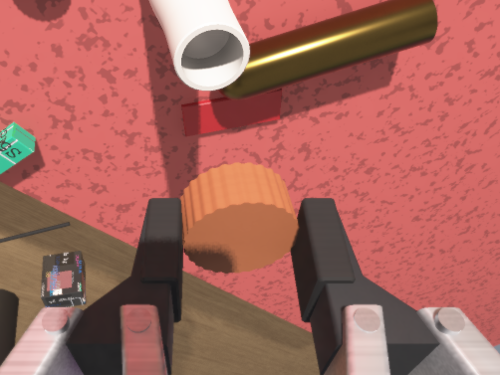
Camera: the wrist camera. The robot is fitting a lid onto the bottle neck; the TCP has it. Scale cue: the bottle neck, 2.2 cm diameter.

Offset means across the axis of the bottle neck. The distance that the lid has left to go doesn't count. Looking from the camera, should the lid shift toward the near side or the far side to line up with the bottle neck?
Near side

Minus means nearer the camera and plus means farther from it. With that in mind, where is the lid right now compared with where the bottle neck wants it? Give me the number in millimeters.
+17.7 mm

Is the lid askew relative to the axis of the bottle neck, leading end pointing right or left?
right

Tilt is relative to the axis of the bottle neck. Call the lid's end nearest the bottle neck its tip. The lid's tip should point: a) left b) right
a

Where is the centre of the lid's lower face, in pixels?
(233, 201)

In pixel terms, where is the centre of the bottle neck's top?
(212, 59)

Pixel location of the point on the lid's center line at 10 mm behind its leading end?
(239, 232)

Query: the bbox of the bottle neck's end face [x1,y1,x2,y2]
[175, 24, 248, 90]

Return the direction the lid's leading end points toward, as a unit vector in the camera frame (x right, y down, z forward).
[-0.11, -0.72, 0.69]

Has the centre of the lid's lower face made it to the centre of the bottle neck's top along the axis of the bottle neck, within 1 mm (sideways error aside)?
no

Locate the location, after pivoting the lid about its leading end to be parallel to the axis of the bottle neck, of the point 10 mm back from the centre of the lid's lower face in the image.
(243, 232)

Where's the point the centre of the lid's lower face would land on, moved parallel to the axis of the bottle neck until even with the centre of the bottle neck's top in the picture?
(205, 113)
